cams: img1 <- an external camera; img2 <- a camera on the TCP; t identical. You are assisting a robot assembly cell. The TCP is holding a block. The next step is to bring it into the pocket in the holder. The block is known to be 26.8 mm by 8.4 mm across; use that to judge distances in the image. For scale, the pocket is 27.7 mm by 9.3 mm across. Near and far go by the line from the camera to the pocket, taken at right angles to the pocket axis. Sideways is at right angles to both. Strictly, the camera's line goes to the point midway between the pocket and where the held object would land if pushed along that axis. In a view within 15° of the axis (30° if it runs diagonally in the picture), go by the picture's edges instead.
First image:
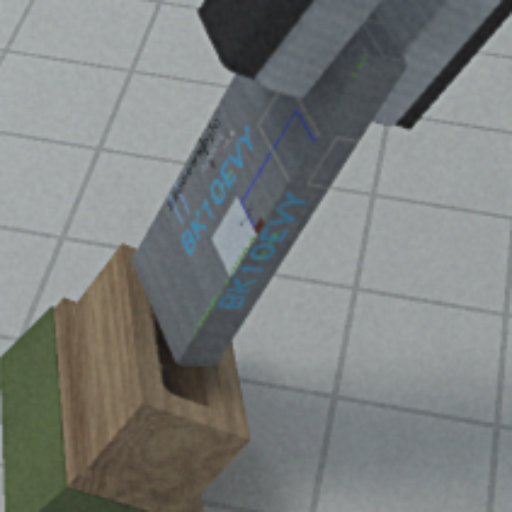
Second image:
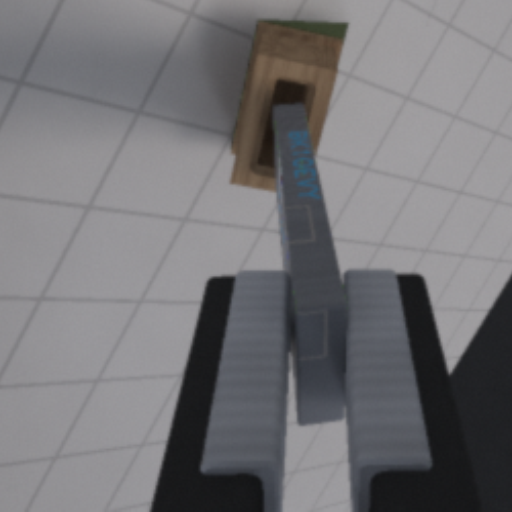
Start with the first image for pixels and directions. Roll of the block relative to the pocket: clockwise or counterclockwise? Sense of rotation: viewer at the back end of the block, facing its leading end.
Counterclockwise

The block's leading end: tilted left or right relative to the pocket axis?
Right

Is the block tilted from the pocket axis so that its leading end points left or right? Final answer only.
Right

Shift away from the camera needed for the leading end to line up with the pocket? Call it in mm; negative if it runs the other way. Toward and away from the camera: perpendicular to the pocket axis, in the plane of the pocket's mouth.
-1.8

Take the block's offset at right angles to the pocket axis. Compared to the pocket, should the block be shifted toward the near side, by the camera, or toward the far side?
Toward the near side, 1.8 mm.

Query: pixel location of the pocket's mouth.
(184, 338)

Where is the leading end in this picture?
(172, 313)

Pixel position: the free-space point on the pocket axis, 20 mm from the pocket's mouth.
(245, 265)

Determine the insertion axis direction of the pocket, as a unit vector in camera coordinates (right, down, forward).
[-0.55, 0.65, 0.53]

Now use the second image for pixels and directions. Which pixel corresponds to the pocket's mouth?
(282, 129)

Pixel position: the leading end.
(289, 146)

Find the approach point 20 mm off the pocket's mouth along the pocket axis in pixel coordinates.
(277, 167)

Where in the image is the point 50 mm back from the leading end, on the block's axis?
(309, 283)

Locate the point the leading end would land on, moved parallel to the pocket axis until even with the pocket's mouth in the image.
(289, 143)

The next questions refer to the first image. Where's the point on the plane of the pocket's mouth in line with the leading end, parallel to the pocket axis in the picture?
(168, 317)

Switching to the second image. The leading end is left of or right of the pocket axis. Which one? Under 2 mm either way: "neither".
Right

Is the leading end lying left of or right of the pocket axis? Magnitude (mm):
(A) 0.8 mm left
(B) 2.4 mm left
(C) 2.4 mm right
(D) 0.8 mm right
C

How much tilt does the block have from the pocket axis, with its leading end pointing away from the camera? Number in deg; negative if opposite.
-2.1

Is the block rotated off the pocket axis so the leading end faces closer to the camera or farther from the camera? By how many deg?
Closer, 2.1°
